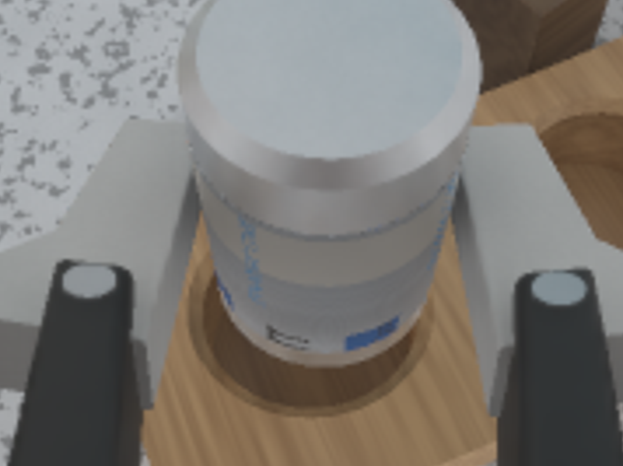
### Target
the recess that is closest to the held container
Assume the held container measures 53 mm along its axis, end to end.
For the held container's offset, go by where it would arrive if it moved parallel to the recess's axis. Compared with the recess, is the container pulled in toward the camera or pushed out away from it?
Pushed out
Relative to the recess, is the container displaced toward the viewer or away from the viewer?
Away from the viewer
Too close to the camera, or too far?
Too far.
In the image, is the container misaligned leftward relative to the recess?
No
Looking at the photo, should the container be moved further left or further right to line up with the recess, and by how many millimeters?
Further left, 1.9 mm
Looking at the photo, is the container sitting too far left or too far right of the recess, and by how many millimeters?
Too far right, 1.9 mm
